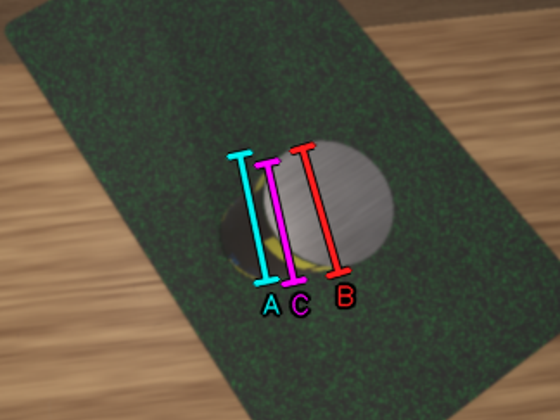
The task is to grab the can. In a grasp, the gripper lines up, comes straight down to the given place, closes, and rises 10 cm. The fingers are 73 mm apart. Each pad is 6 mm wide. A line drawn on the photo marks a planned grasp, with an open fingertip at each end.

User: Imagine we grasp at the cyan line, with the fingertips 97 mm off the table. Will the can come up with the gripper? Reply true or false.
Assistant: false
